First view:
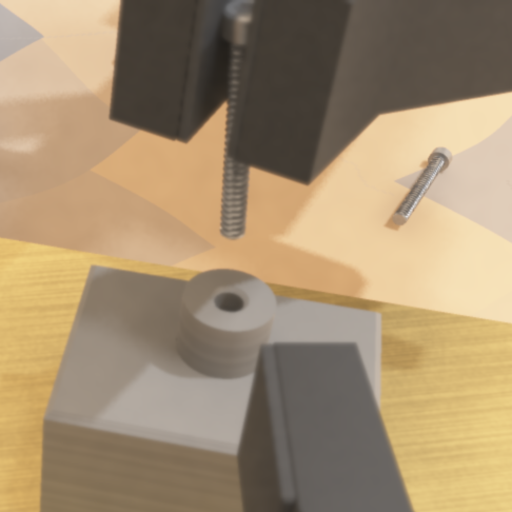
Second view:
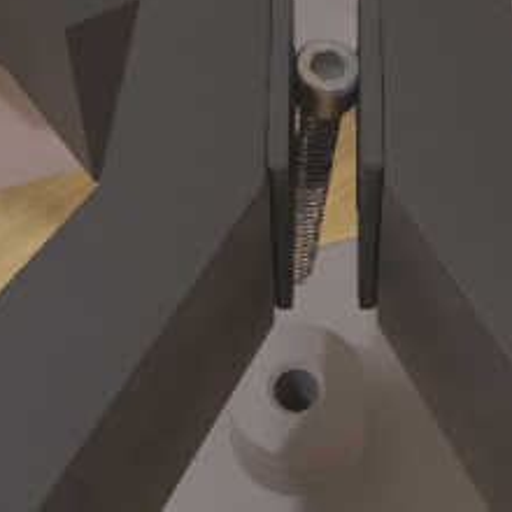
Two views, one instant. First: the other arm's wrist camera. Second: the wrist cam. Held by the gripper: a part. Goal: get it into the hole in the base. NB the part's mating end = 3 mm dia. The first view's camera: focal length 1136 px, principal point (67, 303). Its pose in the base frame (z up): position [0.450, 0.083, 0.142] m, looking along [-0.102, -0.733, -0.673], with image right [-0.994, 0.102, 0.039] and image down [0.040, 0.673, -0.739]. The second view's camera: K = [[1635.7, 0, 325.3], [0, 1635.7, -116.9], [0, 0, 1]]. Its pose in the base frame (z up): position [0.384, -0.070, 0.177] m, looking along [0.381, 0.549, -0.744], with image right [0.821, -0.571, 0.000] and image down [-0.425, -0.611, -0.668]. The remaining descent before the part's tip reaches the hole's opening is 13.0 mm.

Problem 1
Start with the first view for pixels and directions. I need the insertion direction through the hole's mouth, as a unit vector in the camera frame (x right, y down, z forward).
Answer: [-0.04, 0.74, 0.67]
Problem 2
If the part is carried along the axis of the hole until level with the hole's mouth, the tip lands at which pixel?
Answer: (218, 316)
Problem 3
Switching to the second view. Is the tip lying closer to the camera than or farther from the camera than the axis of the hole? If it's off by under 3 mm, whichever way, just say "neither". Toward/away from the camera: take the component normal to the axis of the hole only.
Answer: Farther
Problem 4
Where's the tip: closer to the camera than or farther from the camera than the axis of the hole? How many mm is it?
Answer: Farther, 4 mm
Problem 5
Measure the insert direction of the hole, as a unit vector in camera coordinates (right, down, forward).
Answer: [0.00, 0.67, 0.74]
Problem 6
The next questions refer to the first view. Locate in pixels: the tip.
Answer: (232, 233)
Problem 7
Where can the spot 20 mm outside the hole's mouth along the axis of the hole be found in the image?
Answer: (253, 167)
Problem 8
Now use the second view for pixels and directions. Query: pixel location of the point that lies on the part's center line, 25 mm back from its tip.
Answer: (324, 87)
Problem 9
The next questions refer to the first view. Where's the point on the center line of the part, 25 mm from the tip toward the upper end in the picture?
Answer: (245, 32)
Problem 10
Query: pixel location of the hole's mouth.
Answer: (229, 298)
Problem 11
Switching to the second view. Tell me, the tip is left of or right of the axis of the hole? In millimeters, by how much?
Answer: 0 mm
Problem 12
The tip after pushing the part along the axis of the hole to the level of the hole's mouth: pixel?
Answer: (296, 345)
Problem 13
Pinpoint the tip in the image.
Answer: (294, 269)
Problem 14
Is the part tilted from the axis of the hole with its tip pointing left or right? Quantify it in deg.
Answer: Left, 5°
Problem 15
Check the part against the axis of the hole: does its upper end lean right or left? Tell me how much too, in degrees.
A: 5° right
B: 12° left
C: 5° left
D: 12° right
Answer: A
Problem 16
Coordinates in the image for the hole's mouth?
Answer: (296, 387)
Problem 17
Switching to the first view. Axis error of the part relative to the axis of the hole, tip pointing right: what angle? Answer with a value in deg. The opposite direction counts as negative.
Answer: 5
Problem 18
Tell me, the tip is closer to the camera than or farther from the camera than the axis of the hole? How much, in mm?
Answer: Closer, 4 mm
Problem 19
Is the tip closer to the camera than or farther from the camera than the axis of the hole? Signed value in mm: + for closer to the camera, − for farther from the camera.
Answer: 4
